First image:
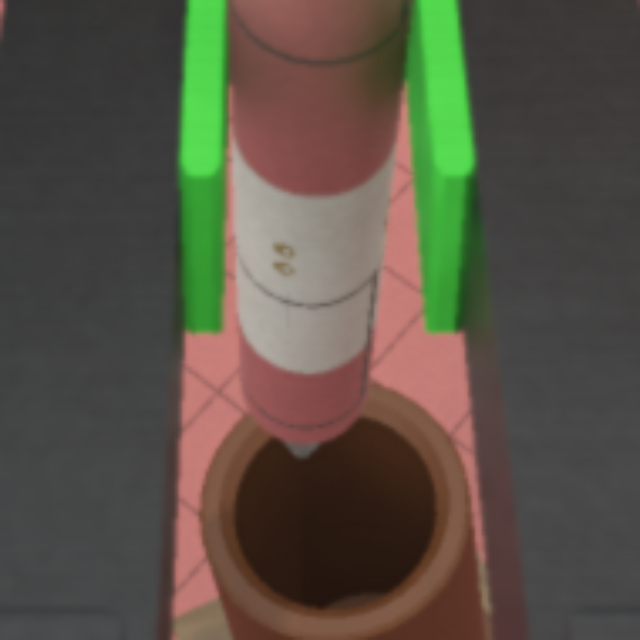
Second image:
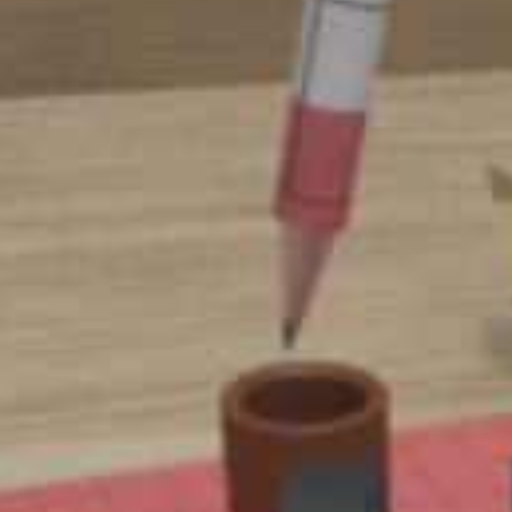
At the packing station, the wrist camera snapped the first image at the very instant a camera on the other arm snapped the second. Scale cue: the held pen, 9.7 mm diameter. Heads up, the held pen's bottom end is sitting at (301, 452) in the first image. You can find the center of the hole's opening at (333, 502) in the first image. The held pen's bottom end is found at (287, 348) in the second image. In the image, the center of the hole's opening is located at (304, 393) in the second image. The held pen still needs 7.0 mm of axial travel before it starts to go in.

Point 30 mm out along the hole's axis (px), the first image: (295, 319)
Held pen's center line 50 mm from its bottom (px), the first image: (311, 208)
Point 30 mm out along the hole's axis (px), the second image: (294, 176)
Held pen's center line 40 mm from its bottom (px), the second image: (339, 47)
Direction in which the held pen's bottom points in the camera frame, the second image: [-0.21, 0.88, 0.43]
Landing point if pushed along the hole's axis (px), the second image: (289, 396)
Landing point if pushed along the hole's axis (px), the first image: (310, 491)

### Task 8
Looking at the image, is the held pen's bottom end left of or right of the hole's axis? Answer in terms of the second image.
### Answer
Left

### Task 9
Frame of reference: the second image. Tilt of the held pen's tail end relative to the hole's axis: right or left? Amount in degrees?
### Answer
Right, 12 degrees
